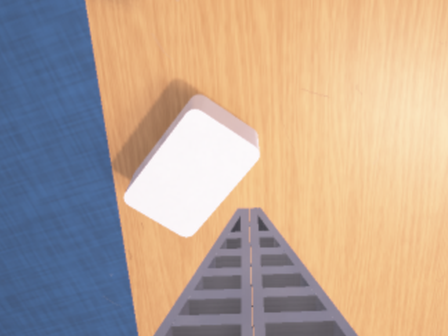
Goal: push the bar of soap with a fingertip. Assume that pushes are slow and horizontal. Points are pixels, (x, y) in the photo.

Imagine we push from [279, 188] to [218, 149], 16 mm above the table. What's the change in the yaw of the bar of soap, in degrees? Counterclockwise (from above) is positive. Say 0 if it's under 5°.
27
